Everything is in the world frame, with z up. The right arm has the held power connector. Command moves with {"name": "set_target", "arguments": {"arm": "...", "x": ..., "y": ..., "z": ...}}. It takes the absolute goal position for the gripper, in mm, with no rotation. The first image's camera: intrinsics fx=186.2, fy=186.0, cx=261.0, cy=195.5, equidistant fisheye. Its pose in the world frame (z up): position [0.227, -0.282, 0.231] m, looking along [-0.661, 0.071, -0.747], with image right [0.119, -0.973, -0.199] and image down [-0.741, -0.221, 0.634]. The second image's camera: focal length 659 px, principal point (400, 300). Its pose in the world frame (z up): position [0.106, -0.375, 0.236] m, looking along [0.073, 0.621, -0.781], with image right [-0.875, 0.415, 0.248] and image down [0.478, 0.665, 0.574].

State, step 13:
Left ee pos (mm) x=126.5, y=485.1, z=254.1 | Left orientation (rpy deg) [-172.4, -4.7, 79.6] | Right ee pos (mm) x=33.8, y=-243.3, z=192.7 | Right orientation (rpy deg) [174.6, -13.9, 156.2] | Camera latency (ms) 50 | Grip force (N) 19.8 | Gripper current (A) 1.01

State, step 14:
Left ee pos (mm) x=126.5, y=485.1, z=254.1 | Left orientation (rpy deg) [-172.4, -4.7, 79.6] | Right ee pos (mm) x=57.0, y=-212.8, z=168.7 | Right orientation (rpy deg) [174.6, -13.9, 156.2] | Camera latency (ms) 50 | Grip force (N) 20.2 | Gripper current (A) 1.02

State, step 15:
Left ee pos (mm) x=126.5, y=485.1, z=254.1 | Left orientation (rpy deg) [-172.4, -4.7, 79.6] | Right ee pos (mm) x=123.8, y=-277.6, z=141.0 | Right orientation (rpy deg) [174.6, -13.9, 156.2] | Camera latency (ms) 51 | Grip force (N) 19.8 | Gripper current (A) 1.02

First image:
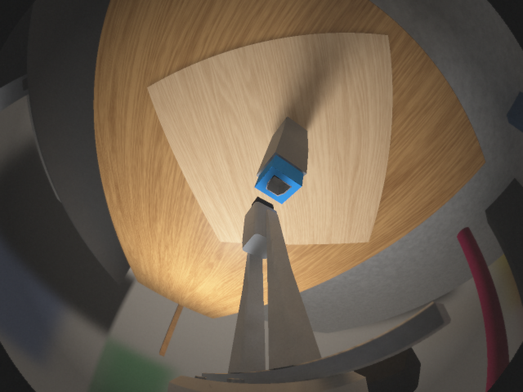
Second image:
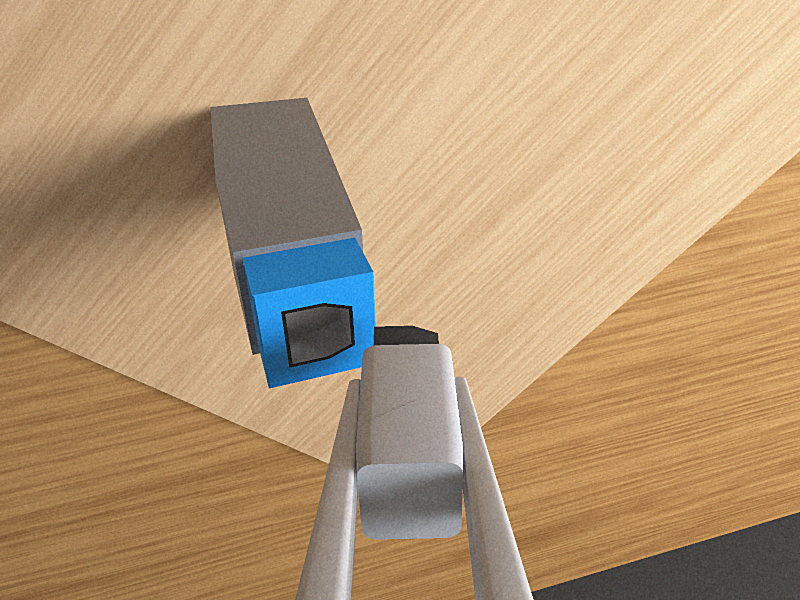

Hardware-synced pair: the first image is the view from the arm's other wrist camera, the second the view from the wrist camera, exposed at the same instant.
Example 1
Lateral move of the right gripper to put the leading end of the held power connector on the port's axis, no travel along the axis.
{"name": "set_target", "arguments": {"arm": "right", "x": 139.1, "y": -286.9, "z": 142.3}}
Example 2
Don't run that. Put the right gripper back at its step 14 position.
{"name": "set_target", "arguments": {"arm": "right", "x": 57.0, "y": -212.8, "z": 168.7}}
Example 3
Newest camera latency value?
51 ms
